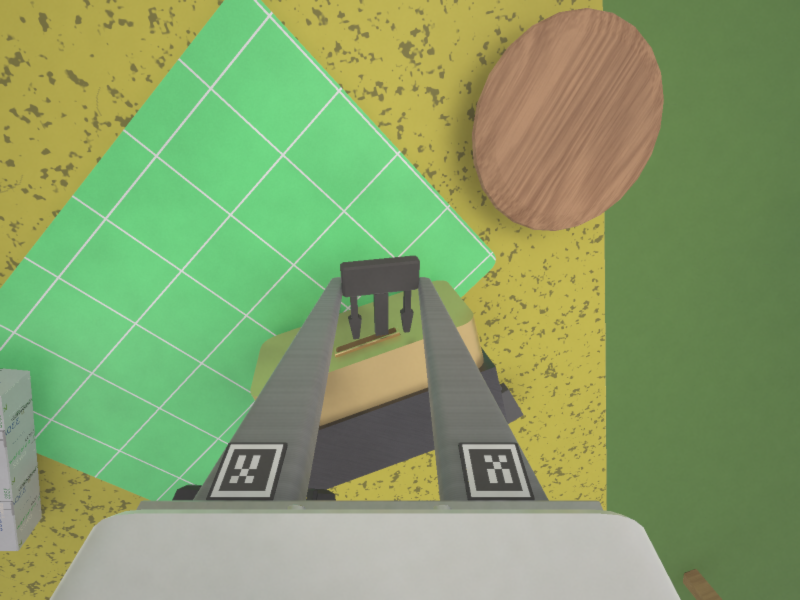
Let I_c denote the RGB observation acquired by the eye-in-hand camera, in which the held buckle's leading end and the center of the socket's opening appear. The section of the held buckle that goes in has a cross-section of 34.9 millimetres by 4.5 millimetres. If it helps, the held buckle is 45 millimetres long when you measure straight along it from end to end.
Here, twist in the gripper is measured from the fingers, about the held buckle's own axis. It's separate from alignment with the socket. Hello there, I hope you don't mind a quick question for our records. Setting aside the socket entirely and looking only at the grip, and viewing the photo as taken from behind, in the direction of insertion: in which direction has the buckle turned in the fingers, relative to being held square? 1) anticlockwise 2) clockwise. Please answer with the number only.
1
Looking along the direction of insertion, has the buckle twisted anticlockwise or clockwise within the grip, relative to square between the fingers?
anticlockwise
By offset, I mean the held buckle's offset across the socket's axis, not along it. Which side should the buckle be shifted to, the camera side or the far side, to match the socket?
The far side, 9 mm.
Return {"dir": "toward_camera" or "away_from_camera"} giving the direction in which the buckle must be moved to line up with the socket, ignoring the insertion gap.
{"dir": "away_from_camera"}
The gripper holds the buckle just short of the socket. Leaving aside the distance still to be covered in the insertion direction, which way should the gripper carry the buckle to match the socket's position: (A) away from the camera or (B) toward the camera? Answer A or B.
A
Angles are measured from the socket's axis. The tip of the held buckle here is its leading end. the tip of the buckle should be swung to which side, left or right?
right
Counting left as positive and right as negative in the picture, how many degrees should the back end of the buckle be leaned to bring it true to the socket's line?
13.9°
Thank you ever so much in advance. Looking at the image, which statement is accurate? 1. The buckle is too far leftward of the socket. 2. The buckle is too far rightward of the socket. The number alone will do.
2
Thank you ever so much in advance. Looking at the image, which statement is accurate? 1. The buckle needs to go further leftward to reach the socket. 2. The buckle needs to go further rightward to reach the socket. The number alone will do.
1
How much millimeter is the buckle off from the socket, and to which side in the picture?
9 mm to the right
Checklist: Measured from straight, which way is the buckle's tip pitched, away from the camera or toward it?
The tip is pitched 10.7° away from the camera.
